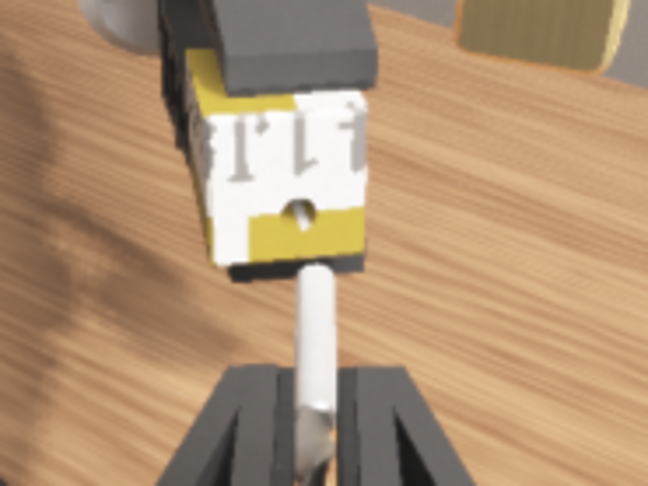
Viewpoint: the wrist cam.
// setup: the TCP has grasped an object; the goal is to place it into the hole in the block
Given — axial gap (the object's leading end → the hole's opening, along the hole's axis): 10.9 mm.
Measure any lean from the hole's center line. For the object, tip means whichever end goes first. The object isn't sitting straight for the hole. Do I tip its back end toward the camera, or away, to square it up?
Away
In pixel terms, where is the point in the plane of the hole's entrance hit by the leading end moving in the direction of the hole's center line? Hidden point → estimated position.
(297, 231)
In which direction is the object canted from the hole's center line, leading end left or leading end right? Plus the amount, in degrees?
Right, 10°
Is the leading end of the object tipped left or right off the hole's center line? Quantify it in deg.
Right, 10°
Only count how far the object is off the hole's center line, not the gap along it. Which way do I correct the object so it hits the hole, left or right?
right
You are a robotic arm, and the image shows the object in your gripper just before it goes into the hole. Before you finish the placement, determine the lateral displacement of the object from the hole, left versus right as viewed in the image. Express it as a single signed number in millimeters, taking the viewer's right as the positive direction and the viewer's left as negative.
-0.8 mm
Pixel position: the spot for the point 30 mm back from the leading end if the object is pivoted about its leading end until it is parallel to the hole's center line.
(384, 460)
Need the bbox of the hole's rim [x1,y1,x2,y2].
[280, 196, 317, 230]
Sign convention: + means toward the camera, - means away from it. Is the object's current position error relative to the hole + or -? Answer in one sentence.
The error is -.
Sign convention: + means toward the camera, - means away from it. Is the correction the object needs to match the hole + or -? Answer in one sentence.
The correction is +.
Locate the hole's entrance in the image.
(298, 213)
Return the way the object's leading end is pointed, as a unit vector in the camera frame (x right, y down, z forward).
[0.01, -0.49, 0.87]
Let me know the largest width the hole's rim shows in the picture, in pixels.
37 px
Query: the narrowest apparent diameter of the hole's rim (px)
33 px
